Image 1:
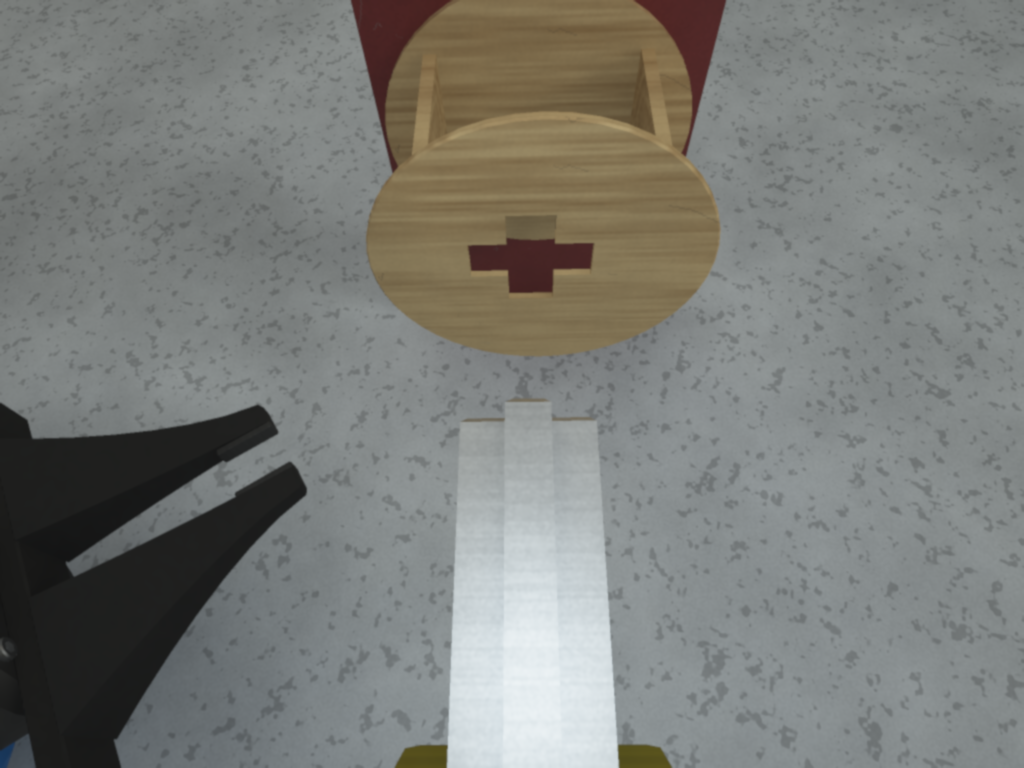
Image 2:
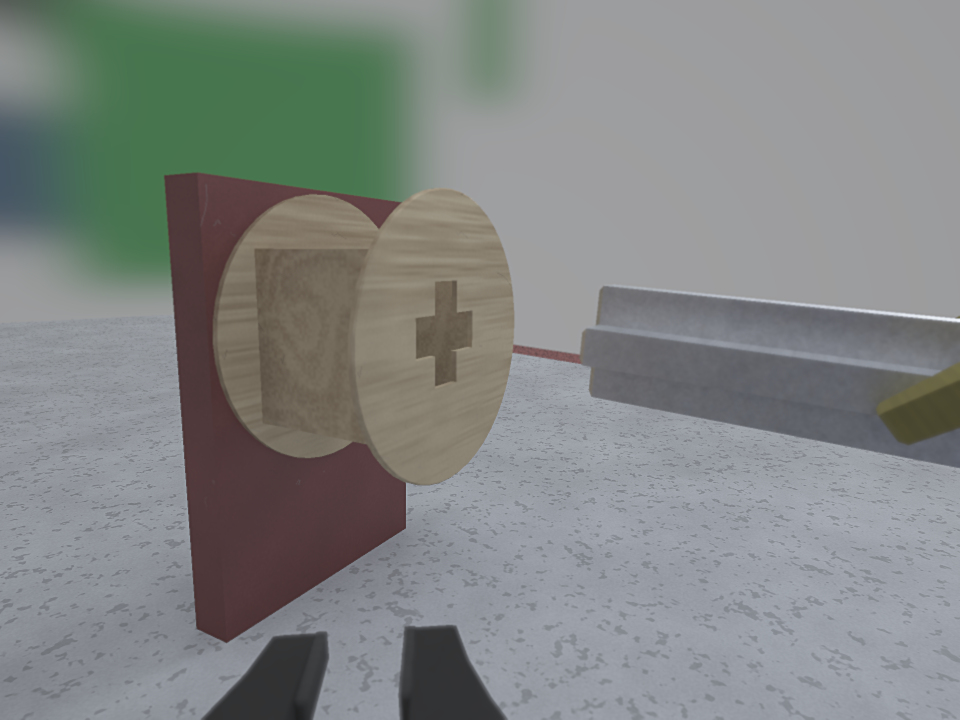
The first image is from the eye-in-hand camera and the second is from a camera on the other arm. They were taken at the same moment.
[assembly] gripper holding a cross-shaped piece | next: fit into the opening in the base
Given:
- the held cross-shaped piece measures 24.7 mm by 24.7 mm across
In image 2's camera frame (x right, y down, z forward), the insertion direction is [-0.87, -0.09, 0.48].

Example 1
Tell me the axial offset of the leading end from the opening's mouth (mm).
41.0 mm

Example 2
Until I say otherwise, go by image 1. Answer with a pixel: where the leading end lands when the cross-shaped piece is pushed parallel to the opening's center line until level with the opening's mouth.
x=525, y=255

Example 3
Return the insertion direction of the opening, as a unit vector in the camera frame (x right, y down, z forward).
[0.00, -0.87, 0.50]

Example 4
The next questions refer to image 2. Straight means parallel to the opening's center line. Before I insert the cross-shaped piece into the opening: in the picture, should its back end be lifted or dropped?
Lifted

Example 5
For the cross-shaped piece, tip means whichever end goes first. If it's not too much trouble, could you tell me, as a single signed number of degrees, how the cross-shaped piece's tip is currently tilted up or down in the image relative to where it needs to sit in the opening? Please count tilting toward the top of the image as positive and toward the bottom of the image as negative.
+3.7°

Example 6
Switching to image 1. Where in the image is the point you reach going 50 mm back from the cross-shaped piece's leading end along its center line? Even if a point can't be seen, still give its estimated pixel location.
x=532, y=725

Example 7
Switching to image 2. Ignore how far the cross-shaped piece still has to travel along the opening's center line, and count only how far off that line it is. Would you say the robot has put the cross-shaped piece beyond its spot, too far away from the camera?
No

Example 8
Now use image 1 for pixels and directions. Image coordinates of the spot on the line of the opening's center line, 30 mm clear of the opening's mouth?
x=533, y=377

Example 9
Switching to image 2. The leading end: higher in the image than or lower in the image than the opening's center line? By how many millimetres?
higher, 1.6 mm

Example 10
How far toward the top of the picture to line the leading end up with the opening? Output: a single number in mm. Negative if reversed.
-1.6

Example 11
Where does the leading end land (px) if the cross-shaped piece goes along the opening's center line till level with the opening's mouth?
x=443, y=327

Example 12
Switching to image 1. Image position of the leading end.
x=528, y=423

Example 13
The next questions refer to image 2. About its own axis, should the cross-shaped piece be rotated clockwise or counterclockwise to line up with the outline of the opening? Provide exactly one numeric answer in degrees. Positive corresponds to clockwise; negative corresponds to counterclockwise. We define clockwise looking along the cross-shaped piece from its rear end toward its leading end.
0.0

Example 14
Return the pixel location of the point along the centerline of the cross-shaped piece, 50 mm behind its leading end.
x=855, y=377

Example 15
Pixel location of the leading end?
x=597, y=339

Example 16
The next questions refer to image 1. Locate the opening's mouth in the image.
x=530, y=260

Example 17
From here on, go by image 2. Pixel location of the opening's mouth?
x=446, y=333

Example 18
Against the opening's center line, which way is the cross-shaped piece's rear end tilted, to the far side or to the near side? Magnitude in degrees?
far side, 0.4°
